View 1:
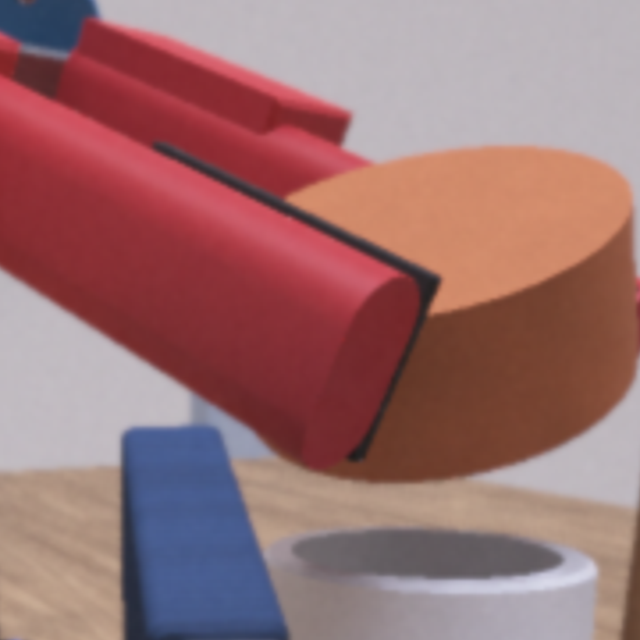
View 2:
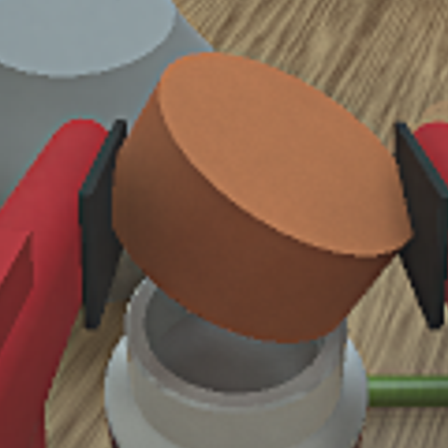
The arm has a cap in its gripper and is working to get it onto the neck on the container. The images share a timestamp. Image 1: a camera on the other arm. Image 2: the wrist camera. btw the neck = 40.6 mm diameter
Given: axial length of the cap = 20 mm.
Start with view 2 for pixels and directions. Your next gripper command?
Tilt the cap's top 28° to the left and 6° nearer to the camera, pivoting on its bottom. Move the cap 0.7 mm to the right. Then guide it straight on.
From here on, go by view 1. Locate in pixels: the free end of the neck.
x=423, y=552
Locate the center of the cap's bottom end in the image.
x=434, y=378
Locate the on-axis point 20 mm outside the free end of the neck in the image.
x=430, y=392
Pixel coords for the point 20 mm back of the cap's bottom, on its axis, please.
x=413, y=227
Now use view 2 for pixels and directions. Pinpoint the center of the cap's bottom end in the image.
x=232, y=235
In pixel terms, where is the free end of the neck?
x=236, y=319
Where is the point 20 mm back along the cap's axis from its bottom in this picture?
x=292, y=147
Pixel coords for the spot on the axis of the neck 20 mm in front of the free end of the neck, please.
x=236, y=242
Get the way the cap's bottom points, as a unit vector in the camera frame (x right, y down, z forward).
[-0.48, 0.78, 0.40]
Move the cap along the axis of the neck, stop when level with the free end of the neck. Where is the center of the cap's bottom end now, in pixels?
x=232, y=319
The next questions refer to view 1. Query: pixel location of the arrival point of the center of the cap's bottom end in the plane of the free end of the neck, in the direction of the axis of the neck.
x=426, y=551
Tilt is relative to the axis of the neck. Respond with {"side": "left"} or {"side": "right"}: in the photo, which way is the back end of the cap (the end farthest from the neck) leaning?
{"side": "left"}
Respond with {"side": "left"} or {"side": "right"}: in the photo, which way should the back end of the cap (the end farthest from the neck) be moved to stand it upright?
{"side": "right"}
